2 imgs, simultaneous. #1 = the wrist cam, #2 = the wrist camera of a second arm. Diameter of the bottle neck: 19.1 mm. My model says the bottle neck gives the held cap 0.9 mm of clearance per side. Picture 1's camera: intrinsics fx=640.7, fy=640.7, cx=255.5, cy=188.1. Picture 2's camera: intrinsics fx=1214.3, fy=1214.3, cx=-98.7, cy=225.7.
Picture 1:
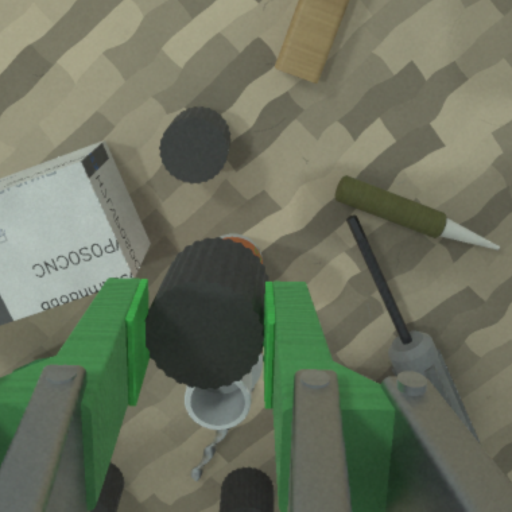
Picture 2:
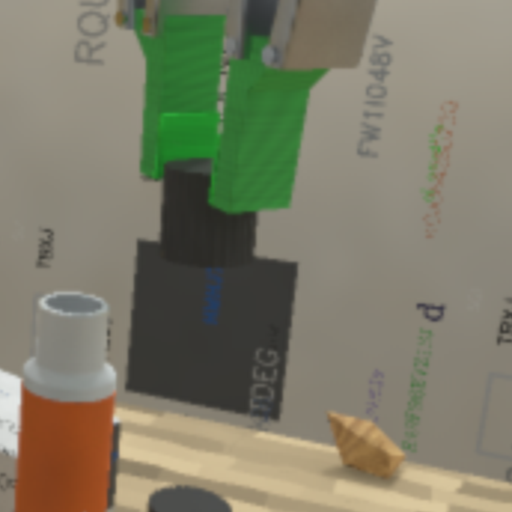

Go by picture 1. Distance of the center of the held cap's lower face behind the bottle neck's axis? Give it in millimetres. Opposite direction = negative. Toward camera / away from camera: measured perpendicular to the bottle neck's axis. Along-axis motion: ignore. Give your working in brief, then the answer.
Picture 1: leading end at [218, 285], bottle neck at [217, 402]
Picture 2: leading end at [206, 256], bottle neck at [74, 303]
Let g be the gap along the axis, d the offset away from picture 1's camera, and s the offset to the right in picture 1
s ≈ -3.9 mm
In picture 1 it looks -27.8 mm out along the axis: 0.57 g + 0.82 d + 0.01 s = -27.8
In picture 2 it looks 16.0 mm out along the axis: 0.95 g - 0.13 d - 0.3 s = 16.0
Solving: g = 10.0 mm, d = -40.8 mm
Final answer: -40.8
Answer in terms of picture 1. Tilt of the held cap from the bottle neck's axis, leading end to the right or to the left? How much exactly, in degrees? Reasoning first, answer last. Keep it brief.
Leading end at [218, 285]
20 mm back along its center line: [207, 323]
If it were straight, that would be at [212, 323]
The difference has a component of 5.0 px to the left
At about 4.5 px/mm, that's 5.0 / 4.5 = 1.1 mm
Its back end leans asin(1.1 / 20) = 3° that way, so its leading end points to the right
Final answer: 3° right
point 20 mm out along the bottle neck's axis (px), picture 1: [212, 449]
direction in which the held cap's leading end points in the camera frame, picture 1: [0.07, -0.28, 0.96]
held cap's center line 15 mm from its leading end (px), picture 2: [209, 204]
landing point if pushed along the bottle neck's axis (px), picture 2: [202, 290]
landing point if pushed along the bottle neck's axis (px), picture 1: [220, 269]
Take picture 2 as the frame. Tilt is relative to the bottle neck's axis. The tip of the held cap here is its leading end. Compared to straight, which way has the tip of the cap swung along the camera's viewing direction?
Toward the camera
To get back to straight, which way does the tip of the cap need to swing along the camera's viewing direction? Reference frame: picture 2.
Away from the camera
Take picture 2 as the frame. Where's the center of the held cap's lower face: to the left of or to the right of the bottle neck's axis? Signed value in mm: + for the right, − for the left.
34.5
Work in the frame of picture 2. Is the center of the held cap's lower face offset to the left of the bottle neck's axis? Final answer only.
no
